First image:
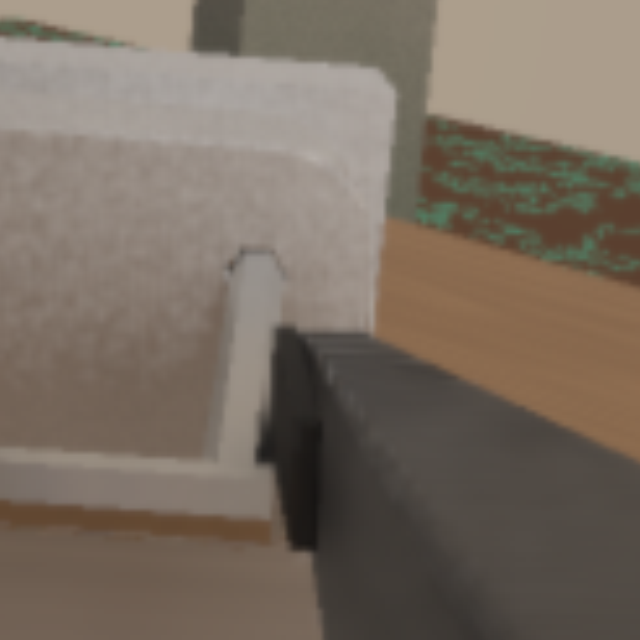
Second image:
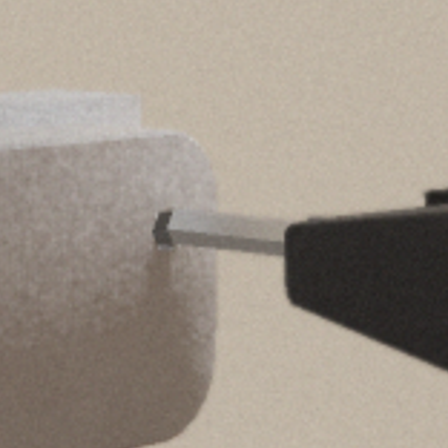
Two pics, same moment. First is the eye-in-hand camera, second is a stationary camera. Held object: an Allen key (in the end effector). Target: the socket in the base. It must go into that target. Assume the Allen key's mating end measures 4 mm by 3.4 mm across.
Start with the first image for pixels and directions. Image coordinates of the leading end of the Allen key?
(257, 273)
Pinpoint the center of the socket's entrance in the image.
(255, 274)
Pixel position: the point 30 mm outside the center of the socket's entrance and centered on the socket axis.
(292, 416)
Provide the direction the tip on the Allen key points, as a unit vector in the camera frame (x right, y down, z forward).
[0.12, -0.11, 0.99]
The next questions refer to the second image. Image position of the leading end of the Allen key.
(178, 226)
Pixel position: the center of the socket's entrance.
(167, 229)
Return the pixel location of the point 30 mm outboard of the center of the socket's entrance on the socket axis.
(410, 254)
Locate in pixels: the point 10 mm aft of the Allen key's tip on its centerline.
(250, 234)
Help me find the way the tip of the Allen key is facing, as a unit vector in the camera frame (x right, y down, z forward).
[-0.75, -0.07, 0.66]
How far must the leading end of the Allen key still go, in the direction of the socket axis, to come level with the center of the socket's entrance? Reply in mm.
1.5 mm
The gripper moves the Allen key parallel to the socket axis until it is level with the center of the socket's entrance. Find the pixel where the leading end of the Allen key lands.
(167, 224)
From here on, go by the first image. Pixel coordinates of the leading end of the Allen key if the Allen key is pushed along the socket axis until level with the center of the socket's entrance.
(255, 268)
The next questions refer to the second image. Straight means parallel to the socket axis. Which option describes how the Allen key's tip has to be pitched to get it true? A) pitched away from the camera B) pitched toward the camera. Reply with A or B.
B
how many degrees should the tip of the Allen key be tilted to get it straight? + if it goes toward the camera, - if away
+6°
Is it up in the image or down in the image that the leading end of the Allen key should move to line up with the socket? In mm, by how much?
Down, 0.5 mm
